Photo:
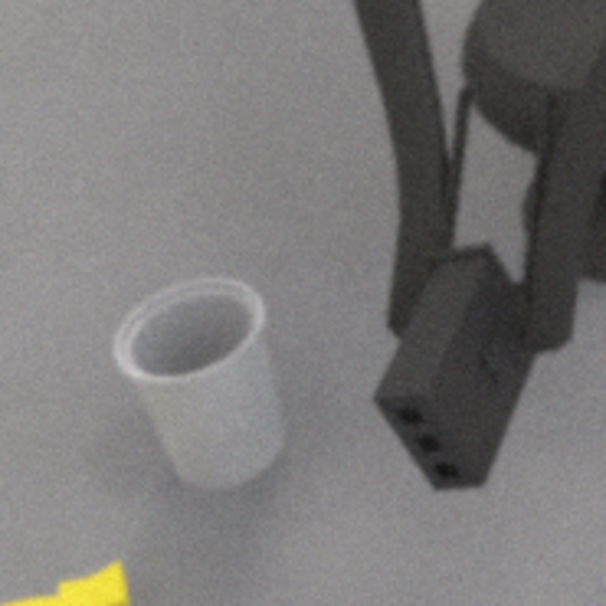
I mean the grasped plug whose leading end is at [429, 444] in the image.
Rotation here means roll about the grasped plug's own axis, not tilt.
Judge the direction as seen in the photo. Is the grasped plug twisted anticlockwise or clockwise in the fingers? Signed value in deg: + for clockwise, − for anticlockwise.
-15
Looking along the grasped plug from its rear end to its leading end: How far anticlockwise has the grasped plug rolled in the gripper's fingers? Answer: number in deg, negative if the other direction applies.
-15
